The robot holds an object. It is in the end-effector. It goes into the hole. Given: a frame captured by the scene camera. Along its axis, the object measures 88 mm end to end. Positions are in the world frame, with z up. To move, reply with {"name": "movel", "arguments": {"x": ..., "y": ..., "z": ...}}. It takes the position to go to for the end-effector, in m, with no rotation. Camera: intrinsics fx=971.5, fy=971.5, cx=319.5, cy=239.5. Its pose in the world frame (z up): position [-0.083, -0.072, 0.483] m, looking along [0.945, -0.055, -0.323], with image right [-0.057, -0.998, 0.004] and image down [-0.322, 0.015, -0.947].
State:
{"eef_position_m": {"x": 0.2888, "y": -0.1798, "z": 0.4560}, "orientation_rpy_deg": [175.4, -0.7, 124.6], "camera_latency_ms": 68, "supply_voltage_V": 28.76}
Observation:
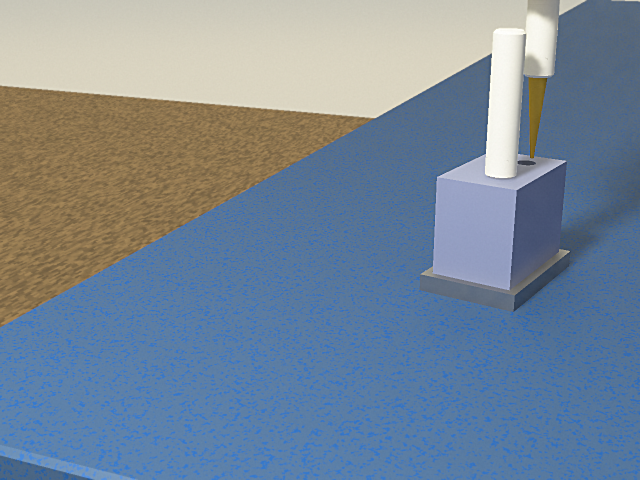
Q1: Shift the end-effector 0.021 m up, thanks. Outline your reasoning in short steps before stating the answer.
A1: Now at {"x": 0.2888, "y": -0.1798, "z": 0.4560}
Move by {"x": 0.0000, "y": 0.0000, "z": 0.0210}
x: 0.2888 + 0.0000 = 0.2888
y: -0.1798 + 0.0000 = -0.1798
z: 0.4560 + 0.0210 = 0.4770
Answer: {"name": "movel", "arguments": {"x": 0.2888, "y": -0.1798, "z": 0.4770}}
